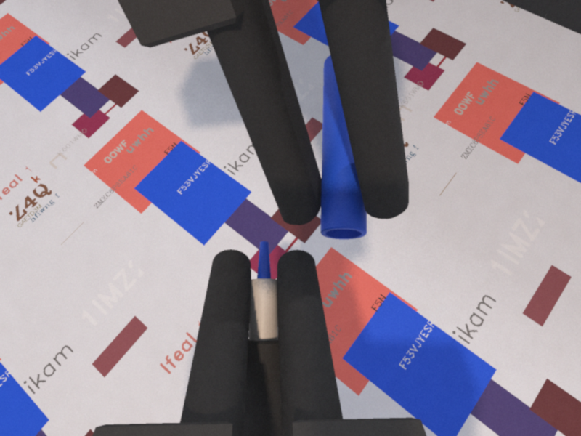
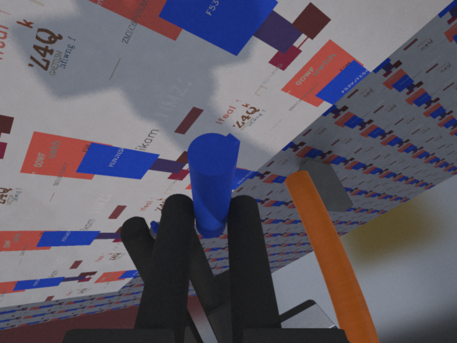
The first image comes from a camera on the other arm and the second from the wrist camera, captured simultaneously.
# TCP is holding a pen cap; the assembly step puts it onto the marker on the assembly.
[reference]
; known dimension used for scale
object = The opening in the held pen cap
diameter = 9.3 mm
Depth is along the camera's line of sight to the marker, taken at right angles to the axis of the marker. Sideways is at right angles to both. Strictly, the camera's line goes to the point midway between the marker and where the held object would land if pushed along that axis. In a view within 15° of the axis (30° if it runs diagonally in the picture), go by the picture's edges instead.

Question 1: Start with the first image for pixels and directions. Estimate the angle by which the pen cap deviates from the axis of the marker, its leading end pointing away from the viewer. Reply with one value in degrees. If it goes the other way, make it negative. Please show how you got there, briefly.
Leading end at (343, 234)
30 mm back along its center line: (343, 130)
If it were straight, that would be at (339, 127)
The difference has a component of 2.9 px away from the viewer
At about 1.72 px/mm, that's 2.9 / 1.72 = 1.7 mm
Its tail end leans asin(1.7 / 30) = 3° that way, so its leading end points toward the viewer
Final answer: -3
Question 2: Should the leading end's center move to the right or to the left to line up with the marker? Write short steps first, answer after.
Leading end at (343, 234), marker at (264, 242)
Gap along the axis ≈ 0.5 mm
Pushed straight on, it lands at (343, 235)
Its miss has a component of 79.1 px to the right
Scale that way ≈ 3.73 px/mm
Offset = 79.1 / 3.73 = 21.2 mm
Final answer: left
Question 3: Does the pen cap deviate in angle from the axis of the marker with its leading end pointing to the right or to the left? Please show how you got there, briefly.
Leading end at (343, 234)
30 mm back along its center line: (343, 130)
If it were straight, that would be at (339, 127)
The difference has a component of 5.0 px to the right
At about 3.6 px/mm, that's 5.0 / 3.6 = 1.4 mm
Its tail end leans asin(1.4 / 30) = 3° that way, so its leading end points to the left
Final answer: left
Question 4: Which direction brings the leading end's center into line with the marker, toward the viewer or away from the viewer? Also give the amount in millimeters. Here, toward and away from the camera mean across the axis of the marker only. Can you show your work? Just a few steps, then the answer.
The first image: leading end at (343, 234), marker at (264, 242)
The second image: leading end at (210, 223), marker at (153, 223)
Let g be the gap along the axis, d the offset away from the first image's camera, and s the offset to the right in the first image
s ≈ 21.2 mm
In the first image it looks 2.2 mm out along the axis: 0.98 g - 0.18 d + 0.02 s = 2.2
In the second image it looks -13.6 mm out along the axis: 0.32 g + 0.88 d - 0.34 s = -13.6
Solving: g = 0.4 mm, d = -7.4 mm
Final answer: away, 7.4 mm
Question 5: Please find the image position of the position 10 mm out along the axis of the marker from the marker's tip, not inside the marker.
(264, 207)
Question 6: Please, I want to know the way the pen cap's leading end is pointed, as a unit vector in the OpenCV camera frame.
[-0.04, 0.96, -0.29]
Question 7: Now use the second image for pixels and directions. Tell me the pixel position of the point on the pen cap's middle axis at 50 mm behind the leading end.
(212, 157)
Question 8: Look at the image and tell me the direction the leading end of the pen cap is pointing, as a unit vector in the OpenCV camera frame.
[-0.05, 0.46, 0.89]
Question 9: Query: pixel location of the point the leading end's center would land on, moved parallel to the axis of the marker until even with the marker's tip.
(210, 223)
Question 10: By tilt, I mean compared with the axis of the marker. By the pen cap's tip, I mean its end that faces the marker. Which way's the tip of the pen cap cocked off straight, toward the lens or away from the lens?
Toward
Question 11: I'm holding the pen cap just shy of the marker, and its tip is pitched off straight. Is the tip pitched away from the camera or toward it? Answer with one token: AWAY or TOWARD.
TOWARD
